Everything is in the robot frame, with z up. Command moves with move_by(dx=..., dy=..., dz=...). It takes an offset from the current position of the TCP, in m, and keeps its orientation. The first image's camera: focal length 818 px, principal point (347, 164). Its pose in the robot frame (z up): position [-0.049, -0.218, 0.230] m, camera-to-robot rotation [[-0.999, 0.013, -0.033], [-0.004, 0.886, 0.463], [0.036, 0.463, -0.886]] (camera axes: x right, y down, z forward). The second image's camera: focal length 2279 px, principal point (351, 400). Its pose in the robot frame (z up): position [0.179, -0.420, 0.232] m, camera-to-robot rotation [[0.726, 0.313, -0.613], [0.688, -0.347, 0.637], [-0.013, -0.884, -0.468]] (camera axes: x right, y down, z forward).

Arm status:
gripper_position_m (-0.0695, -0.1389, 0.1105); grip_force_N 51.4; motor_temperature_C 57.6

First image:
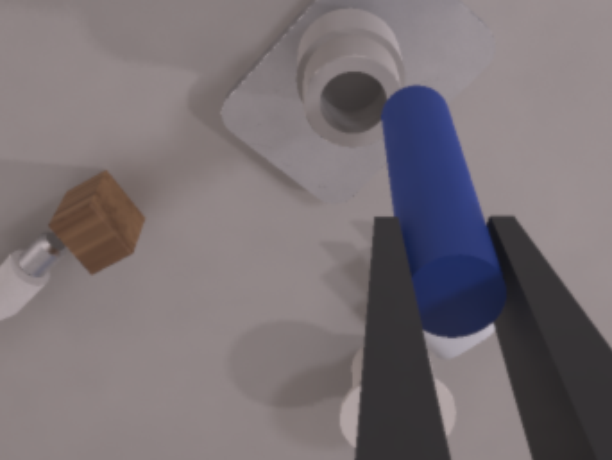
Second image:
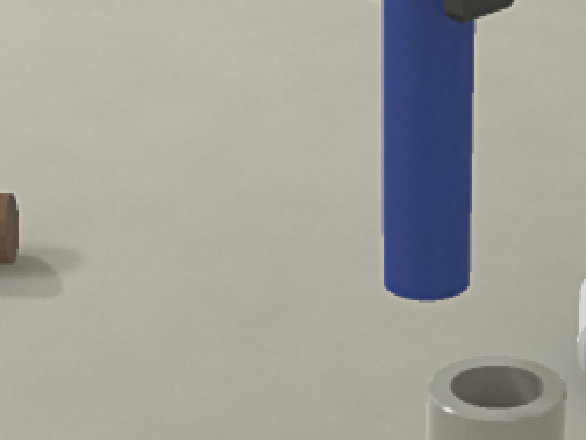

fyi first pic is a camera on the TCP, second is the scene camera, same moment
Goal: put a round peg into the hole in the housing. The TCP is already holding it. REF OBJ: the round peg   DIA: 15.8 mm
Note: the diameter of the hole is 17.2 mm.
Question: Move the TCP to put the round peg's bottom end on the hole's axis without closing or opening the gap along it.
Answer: move_by(dx=0.0135, dy=0.0042, dz=0.0000)
